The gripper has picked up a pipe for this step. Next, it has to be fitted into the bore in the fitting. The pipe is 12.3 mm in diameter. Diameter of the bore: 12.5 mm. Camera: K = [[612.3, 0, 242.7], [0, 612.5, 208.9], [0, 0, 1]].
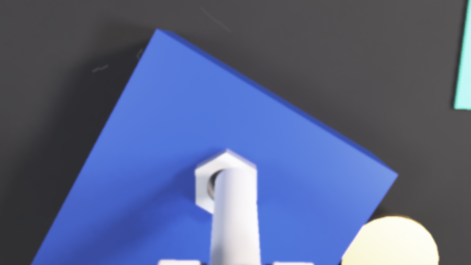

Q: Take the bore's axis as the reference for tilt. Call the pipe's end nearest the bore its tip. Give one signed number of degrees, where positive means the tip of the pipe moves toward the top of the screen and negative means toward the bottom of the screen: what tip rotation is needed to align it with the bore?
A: -12

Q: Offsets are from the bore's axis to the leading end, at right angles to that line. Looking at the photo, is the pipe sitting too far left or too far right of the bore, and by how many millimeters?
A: Too far right, 3 mm

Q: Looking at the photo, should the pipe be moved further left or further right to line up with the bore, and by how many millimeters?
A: Further left, 3 mm

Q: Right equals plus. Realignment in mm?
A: -3 mm

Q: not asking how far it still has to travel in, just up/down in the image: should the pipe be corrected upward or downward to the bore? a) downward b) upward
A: a

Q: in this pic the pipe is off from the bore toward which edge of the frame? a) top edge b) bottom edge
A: a

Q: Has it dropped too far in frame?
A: No
